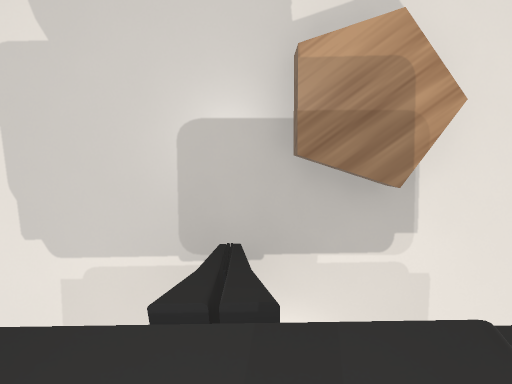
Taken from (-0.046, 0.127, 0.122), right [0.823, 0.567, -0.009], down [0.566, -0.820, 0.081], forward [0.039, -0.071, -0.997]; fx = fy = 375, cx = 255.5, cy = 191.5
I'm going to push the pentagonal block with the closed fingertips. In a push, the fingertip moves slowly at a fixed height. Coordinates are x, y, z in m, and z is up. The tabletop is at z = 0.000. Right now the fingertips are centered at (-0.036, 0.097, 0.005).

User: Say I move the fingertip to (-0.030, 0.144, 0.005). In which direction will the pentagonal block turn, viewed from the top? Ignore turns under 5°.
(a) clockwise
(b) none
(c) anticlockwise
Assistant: b

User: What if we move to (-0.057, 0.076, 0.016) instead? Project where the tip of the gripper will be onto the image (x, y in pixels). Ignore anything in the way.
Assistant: (128, 285)
